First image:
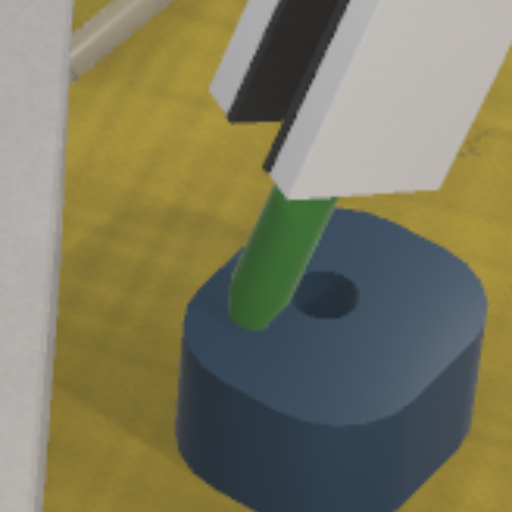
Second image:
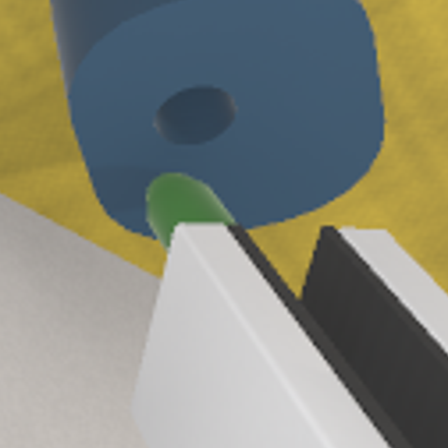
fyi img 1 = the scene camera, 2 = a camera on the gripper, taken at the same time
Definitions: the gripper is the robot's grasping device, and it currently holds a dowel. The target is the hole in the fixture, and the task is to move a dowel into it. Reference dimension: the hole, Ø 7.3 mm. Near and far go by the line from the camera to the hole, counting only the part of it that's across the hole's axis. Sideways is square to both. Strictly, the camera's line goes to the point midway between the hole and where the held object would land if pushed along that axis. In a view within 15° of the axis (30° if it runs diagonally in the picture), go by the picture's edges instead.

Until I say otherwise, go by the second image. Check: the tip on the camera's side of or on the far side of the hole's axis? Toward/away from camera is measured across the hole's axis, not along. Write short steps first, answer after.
The second image: tip at (169, 192), hole at (195, 116)
The first image: tip at (247, 315), hole at (324, 294)
Let g be the gap along the axis, d the offset away from the second image's camera, and s the offset to the right in the second image
s ≈ -4.0 mm
In the second image it looks 6.7 mm out along the axis: 0.67 g + 0.75 d + 0.02 s = 6.7
In the first image it looks -3.0 mm out along the axis: 0.73 g - 0.59 d - 0.35 s = -3.0
Solving: g = 0.7 mm, d = 8.4 mm
=> Far side
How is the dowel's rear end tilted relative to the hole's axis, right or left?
Right
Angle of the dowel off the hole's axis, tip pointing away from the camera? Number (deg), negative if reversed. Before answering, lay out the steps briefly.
Tip at (169, 192)
10 mm back along its center line: (201, 238)
If it were straight, that would be at (187, 263)
The difference has a component of 17.2 px towards the camera
At about 7.16 px/mm, that's 17.2 / 7.16 = 2.4 mm
Its rear end leans asin(2.4 / 10) = 14° that way, so its tip points away from the camera
=> 14
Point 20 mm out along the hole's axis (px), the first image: (339, 153)
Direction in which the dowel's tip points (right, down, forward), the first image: [-0.30, 0.73, 0.61]
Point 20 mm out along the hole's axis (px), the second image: (237, 264)
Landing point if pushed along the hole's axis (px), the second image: (168, 187)
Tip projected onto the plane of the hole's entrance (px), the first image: (247, 321)
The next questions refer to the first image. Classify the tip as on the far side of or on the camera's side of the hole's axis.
Camera's side
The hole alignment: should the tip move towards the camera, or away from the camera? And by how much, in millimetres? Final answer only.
5.1 mm away
